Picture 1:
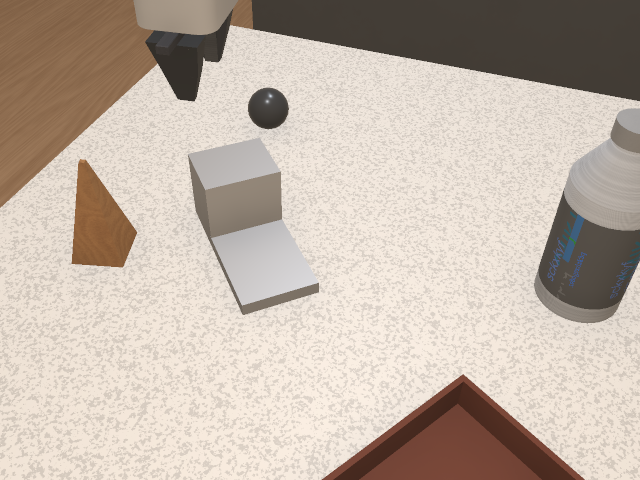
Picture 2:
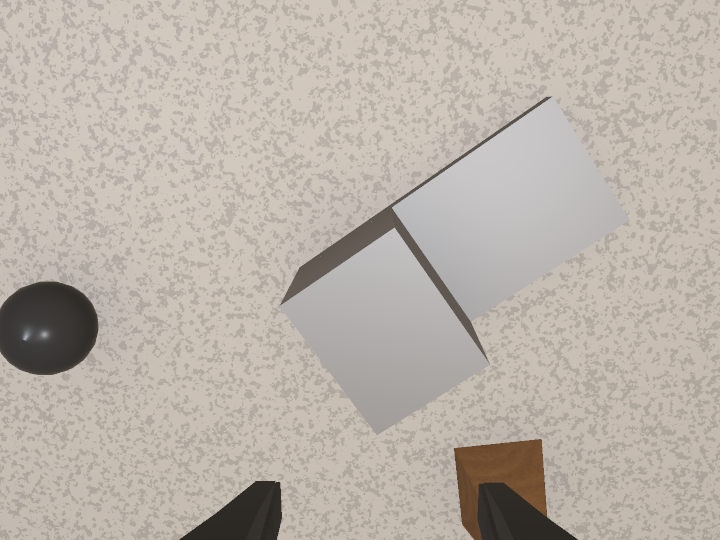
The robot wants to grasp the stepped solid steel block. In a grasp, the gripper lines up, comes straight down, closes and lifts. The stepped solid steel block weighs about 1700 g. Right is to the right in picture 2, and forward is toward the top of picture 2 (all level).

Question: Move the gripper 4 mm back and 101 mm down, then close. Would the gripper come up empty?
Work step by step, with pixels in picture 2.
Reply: Open fingertips: (316, 366) and (439, 366)
Their height above the table: 28 mm
Way in: a finger hits the stepped solid steel block at (450, 389).
Answer: Yes

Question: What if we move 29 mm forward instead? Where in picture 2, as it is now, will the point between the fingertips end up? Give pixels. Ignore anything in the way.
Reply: (380, 394)

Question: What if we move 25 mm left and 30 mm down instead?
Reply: (296, 442)
